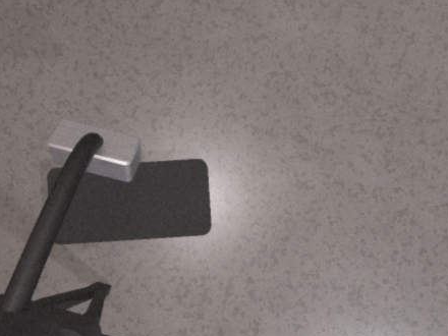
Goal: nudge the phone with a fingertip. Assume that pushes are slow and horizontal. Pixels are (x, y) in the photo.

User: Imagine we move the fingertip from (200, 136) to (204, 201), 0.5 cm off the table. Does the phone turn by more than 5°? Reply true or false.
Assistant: true
